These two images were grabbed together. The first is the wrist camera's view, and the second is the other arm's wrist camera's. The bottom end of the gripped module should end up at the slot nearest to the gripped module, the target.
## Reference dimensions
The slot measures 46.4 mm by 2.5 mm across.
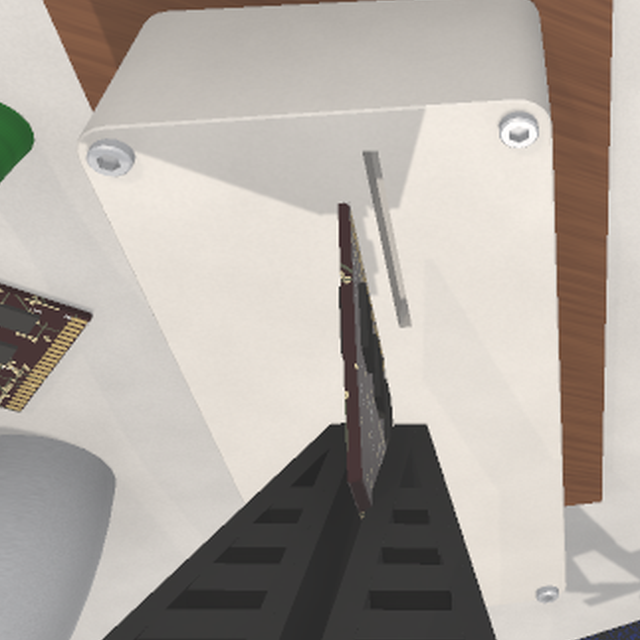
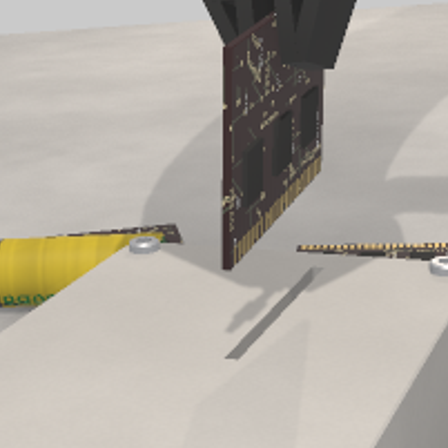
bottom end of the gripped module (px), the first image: (363, 289)
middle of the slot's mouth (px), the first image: (389, 247)
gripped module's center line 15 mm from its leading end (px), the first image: (368, 375)
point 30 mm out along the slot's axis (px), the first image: (373, 396)
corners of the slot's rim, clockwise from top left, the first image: (362, 151), (377, 150), (412, 326), (399, 327)
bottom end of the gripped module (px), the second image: (275, 216)
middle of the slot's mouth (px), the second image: (278, 308)
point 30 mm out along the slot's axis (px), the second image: (268, 144)
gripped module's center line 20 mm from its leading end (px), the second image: (277, 114)
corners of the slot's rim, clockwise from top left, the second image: (312, 266), (324, 267), (238, 359), (224, 358)
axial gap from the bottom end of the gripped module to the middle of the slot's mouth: 1.48 cm
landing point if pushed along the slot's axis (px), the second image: (280, 295)
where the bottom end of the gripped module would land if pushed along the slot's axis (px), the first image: (372, 222)
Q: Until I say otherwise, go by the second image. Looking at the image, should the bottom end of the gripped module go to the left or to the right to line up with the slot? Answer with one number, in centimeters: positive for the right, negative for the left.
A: -0.05
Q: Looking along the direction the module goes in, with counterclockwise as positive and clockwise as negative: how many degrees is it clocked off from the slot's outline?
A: -2°
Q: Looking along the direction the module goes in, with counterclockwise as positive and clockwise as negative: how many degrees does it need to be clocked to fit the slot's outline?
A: 2°
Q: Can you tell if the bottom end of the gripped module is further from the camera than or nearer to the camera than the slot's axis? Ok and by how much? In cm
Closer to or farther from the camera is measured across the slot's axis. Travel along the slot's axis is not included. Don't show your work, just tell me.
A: 0.69 cm further
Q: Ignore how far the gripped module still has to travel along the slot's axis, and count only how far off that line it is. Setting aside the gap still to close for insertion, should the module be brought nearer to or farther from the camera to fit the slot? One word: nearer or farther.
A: nearer
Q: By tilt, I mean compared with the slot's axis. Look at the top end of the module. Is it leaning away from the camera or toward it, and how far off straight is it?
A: Toward the camera, 9 degrees
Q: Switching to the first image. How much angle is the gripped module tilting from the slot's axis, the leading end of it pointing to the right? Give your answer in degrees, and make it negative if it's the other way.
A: -9
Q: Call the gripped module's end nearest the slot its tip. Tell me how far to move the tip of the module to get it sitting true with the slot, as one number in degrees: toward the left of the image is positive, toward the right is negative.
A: -9°
